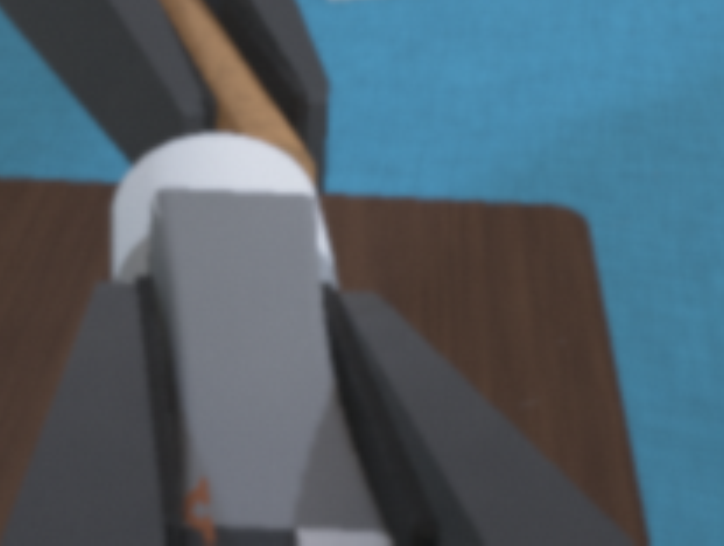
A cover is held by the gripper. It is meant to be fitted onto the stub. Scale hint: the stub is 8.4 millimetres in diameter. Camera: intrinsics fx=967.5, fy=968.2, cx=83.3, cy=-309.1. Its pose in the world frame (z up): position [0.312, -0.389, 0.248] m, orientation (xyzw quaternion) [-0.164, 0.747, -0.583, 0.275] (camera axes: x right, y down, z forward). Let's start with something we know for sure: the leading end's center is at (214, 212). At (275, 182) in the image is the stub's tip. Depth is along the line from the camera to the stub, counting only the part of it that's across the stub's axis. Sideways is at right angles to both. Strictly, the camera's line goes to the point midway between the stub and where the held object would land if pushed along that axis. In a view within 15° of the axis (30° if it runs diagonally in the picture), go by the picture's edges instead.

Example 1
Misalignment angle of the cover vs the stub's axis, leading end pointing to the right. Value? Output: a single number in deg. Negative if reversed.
16
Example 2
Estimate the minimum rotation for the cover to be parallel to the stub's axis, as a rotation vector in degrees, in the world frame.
[7, 7, 14]
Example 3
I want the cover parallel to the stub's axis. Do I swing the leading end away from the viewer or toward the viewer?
away
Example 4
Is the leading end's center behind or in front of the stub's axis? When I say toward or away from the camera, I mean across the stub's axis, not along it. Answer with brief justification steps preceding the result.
Leading end at (214, 212), stub at (275, 182)
Gap along the axis ≈ 4.9 mm
Pushed straight on, it lands at (199, 179)
Its miss has a component of 42.2 px toward the viewer
Scale that way ≈ 9.01 px/mm
Offset = 42.2 / 9.01 = 4.7 mm
Answer: in front
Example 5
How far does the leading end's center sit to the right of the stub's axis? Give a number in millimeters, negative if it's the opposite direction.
-6.5
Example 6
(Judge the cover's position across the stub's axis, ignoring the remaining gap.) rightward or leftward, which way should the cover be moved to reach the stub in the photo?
rightward
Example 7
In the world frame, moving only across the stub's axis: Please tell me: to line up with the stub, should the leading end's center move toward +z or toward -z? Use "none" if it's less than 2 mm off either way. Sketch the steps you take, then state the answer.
Move to the right ≈ 6.5 mm, along [-0.67, -0.70, 0.25]
Move away from the viewer ≈ 4.7 mm, along [-0.18, -0.17, -0.97]
z: 6.5 × 0.25 + 4.7 × -0.97 = -2.9 mm
Answer: -z
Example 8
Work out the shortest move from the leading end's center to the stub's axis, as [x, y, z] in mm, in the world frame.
[-5.2, -5.3, -3.0]
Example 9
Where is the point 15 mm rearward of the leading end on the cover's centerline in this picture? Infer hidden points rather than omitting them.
(234, 373)
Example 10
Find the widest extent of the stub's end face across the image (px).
85
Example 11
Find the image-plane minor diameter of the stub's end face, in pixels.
74
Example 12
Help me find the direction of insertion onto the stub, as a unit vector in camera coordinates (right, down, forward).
[-0.18, -0.12, 0.98]
